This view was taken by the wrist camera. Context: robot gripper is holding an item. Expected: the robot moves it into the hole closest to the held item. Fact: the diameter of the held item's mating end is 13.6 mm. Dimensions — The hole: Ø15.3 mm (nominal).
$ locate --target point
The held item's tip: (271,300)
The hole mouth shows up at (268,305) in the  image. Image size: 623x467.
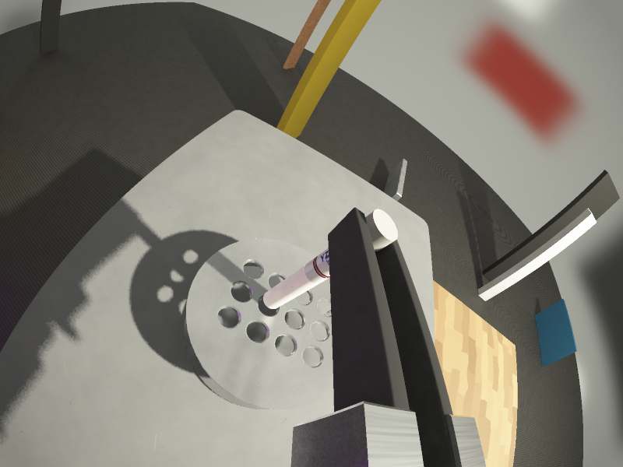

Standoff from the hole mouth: 3 mm
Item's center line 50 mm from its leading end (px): (310,275)
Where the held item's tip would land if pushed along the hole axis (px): (269,301)
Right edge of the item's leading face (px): (278,302)
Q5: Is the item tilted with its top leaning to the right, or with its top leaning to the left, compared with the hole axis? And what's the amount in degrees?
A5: Right, 9 deg
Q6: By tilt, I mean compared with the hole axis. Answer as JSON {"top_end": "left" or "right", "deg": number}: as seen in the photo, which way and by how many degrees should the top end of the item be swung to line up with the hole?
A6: {"top_end": "left", "deg": 9}
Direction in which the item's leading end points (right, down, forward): [-0.58, 0.48, 0.66]
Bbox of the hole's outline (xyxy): [258, 296, 278, 315]
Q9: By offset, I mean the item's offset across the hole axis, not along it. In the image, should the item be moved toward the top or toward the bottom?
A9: Bottom
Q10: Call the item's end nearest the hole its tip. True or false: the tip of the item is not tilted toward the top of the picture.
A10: False
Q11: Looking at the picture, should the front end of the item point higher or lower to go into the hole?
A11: lower
